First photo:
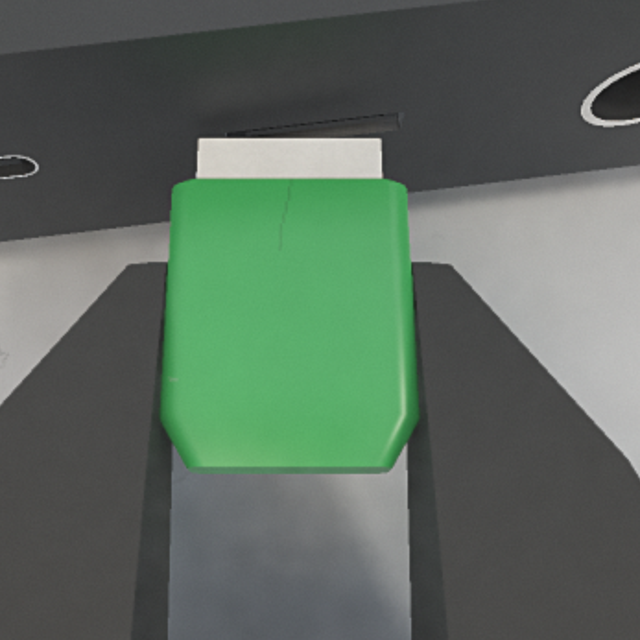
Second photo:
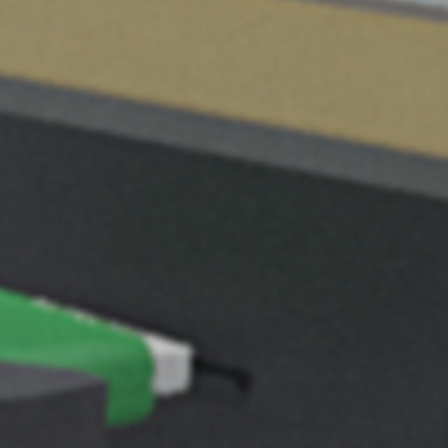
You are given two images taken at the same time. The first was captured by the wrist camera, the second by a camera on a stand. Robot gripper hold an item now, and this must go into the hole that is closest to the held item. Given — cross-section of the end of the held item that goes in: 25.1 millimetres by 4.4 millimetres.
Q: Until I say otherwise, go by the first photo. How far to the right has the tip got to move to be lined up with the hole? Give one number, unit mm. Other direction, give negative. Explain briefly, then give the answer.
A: Tip at (289, 145), hole at (315, 131)
Gap along the axis ≈ 3.4 mm
Pushed straight in, it lands at (286, 124)
Its miss has a component of 27.6 px to the left
Scale that way ≈ 6.98 px/mm
Offset = 27.6 / 6.98 = 4.0 mm
Answer: 4.0
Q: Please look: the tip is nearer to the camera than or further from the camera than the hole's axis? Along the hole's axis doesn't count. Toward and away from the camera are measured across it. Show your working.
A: The first photo: tip at (289, 145), hole at (315, 131)
The second photo: tip at (110, 343), hole at (158, 371)
Let g be the gap along the axis, d the offset away from the first photo's camera, and s the offset to the right in the first photo
s ≈ -4.0 mm
In the first photo it looks 1.4 mm out along the axis: 0.88 g + 0.48 d + 0.01 s = 1.4
In the second photo it looks -4.4 mm across the axis (down is positive): 0.95 d + 0.32 s = -4.4
Solving: g = 3.4 mm, d = -3.3 mm
Answer: nearer
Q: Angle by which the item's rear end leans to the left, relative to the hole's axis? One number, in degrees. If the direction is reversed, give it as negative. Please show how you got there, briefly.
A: Tip at (289, 145)
30 mm back along its center line: (289, 351)
If it were straight, that would be at (318, 352)
The difference has a component of 28.4 px to the left
At about 7.79 px/mm, that's 28.4 / 7.79 = 3.6 mm
Its rear end leans asin(3.6 / 30) = 7° that way, so its tip points to the right
Answer: 7
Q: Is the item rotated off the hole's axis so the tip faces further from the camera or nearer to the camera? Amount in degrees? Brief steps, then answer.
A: If it were straight, the item would be seen about 62° from end-on
It's seen about 59° from end-on
Its rear end leans 62 - 59 = 3° nearer to the camera, so its tip points further from the camera
Answer: further, 3°
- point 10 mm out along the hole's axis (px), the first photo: (325, 193)
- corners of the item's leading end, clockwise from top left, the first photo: (198, 137), (380, 137), (377, 153), (201, 153)
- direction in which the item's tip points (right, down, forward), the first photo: [0.00, -0.95, 0.33]
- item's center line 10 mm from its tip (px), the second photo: (41, 353)
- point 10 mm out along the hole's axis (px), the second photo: (99, 387)
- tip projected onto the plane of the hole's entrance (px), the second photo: (130, 338)
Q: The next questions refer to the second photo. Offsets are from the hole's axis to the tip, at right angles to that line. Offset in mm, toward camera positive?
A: -2.7 mm
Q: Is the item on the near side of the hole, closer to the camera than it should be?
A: No
